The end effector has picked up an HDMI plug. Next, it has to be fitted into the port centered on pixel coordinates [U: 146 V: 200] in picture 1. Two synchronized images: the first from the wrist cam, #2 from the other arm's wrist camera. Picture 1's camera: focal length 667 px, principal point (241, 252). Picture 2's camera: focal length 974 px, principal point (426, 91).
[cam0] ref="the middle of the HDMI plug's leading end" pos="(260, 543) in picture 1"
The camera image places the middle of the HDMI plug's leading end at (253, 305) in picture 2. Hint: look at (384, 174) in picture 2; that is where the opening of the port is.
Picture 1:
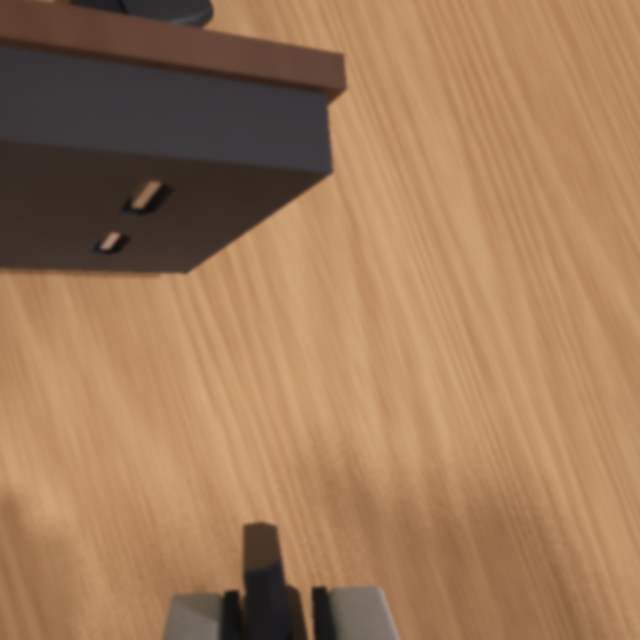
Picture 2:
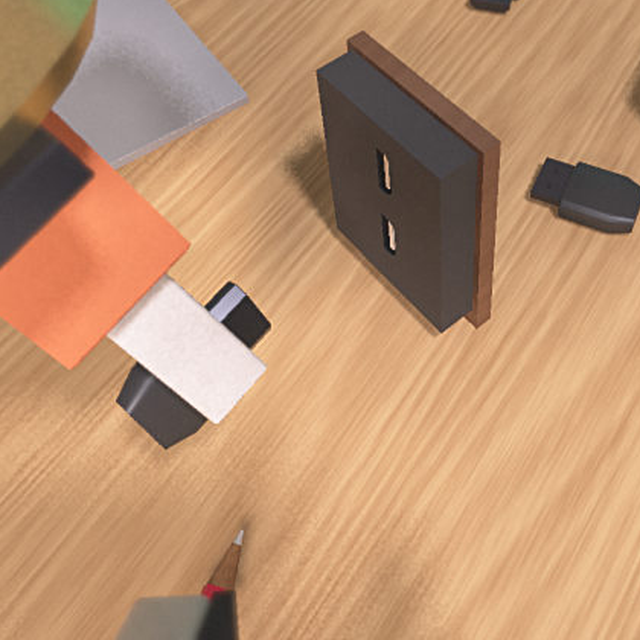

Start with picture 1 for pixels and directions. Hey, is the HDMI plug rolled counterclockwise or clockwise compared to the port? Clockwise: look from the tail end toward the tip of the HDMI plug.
Counterclockwise
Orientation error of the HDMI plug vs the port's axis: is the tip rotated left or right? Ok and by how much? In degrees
6° left
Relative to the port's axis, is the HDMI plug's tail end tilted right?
Yes
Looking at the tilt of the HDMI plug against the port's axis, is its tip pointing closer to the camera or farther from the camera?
Closer
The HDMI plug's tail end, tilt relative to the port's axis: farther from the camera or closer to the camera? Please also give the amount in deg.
11° farther
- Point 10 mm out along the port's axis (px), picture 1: (147, 274)
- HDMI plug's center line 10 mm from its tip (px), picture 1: (273, 628)
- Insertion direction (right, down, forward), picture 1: [-0.05, -0.97, 0.23]
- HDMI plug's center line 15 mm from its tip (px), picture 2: (198, 364)
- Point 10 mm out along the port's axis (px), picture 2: (349, 197)
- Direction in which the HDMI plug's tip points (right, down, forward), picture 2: [0.63, -0.66, 0.42]
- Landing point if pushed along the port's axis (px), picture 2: (418, 192)
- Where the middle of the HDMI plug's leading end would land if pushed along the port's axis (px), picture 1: (243, 196)
